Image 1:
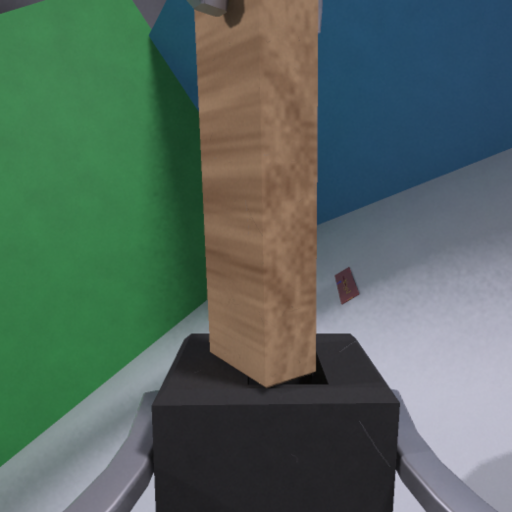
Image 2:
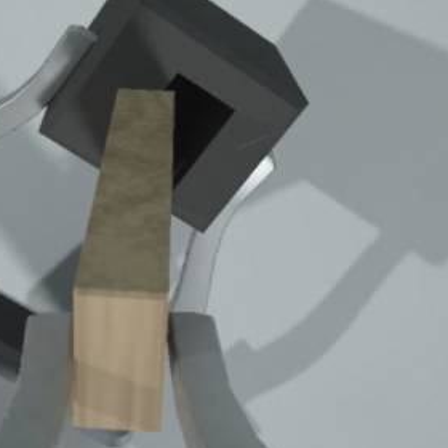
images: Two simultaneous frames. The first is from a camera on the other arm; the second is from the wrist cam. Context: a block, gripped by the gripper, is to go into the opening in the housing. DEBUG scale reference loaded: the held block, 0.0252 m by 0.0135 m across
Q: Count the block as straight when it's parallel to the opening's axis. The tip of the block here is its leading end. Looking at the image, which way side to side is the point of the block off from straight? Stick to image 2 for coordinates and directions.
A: Right
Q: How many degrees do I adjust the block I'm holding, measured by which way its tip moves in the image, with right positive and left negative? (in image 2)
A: -2°
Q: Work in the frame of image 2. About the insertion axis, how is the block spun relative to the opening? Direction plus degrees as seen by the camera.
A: CCW 32°
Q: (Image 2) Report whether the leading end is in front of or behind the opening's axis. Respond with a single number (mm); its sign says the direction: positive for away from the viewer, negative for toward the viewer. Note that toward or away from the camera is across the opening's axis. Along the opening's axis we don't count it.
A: -0.6
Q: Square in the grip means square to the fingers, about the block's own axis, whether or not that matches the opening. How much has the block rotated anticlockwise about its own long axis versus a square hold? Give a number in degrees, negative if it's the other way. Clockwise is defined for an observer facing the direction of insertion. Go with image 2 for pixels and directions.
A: 0
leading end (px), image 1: (260, 363)
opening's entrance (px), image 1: (284, 361)
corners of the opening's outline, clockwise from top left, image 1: (249, 342), (312, 342), (328, 384), (247, 385)
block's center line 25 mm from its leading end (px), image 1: (257, 260)
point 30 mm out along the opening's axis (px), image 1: (286, 239)
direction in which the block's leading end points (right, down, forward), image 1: [0.01, 0.98, 0.22]
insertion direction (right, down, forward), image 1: [-0.02, 0.98, 0.19]
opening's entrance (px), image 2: (172, 137)
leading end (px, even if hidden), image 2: (144, 136)
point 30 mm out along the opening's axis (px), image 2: (176, 190)
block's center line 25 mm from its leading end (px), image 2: (139, 181)
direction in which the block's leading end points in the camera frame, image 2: [0.06, -0.38, 0.92]
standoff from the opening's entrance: 0.7 mm
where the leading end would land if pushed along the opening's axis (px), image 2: (144, 135)
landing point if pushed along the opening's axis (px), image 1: (260, 366)
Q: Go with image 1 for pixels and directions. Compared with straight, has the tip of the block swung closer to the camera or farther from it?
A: farther
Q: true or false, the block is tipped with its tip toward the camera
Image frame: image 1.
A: false
